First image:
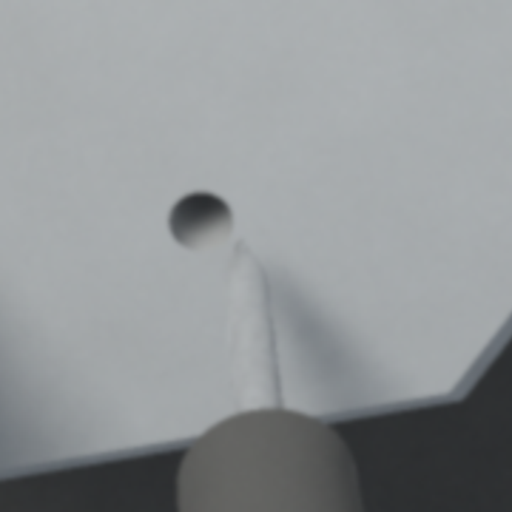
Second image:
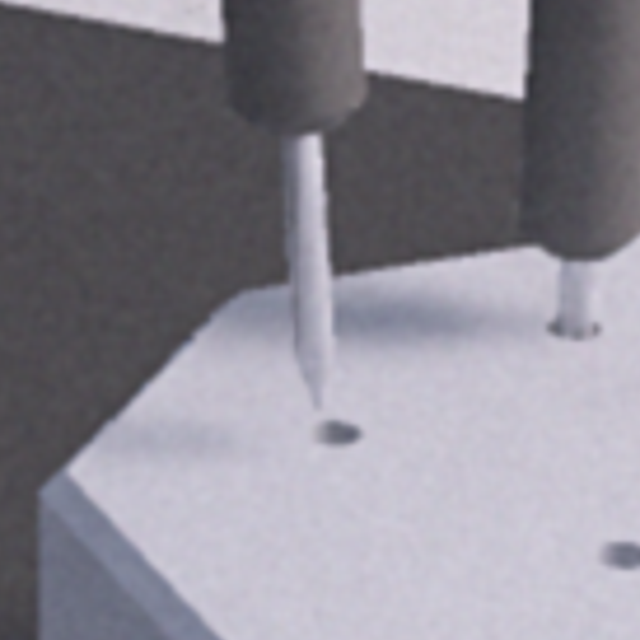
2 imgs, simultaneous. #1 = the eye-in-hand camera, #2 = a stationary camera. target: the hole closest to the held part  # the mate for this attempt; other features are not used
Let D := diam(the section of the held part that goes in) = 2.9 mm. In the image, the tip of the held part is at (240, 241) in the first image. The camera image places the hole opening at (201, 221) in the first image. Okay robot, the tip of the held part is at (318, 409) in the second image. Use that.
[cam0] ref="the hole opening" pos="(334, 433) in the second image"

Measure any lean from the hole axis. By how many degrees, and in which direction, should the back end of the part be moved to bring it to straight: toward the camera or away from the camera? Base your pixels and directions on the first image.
4°, toward the camera
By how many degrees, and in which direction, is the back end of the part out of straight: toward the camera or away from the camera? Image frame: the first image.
4°, away from the camera
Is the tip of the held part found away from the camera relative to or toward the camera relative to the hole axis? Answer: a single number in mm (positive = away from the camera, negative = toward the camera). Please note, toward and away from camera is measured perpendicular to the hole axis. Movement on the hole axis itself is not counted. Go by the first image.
0
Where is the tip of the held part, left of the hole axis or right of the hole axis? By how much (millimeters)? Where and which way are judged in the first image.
right, 3 mm
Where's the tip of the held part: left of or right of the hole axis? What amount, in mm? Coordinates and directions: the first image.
right, 3 mm
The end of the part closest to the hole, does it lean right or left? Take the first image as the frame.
It leans left.
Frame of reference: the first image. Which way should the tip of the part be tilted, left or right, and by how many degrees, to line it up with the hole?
Right, 3 degrees
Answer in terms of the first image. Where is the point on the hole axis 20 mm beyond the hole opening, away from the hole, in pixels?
(196, 381)
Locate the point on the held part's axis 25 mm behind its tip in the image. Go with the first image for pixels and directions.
(267, 484)
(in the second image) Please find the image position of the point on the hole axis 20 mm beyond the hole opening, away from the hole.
(343, 185)
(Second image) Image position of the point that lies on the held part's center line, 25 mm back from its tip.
(296, 94)
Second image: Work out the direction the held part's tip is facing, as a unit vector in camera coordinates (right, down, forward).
[0.06, 0.87, 0.49]
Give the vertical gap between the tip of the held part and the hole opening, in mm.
3 mm
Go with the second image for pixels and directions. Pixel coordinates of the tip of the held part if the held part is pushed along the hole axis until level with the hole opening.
(317, 446)
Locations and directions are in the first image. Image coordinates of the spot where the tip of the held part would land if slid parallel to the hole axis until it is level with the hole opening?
(240, 220)
